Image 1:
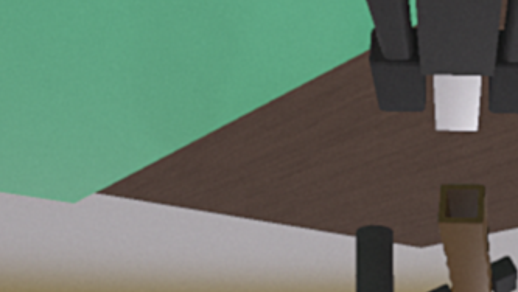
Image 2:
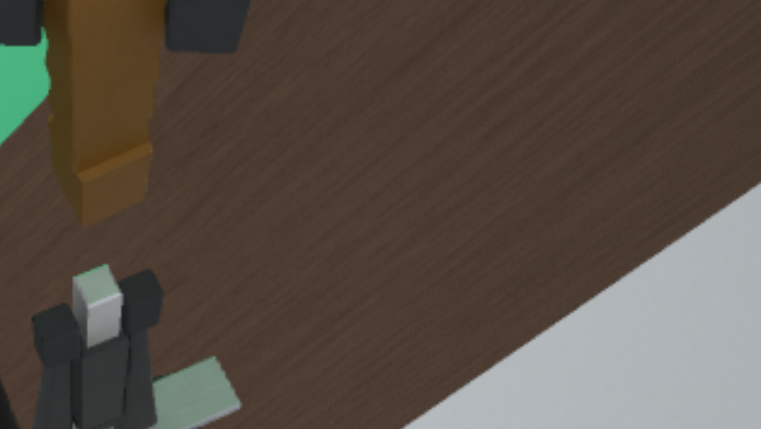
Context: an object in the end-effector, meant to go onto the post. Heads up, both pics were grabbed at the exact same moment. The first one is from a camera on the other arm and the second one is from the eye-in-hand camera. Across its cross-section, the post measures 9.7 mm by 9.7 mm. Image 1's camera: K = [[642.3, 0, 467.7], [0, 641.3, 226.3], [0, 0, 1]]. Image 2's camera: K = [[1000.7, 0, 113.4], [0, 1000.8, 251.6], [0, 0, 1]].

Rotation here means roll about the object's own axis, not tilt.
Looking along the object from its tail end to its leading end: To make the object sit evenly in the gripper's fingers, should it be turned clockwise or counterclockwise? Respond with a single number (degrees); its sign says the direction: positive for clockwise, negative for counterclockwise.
+28

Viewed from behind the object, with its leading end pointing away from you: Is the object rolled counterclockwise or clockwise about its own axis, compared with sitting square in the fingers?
Counterclockwise

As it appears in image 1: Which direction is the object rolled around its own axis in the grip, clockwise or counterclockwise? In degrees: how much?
Clockwise, 28°
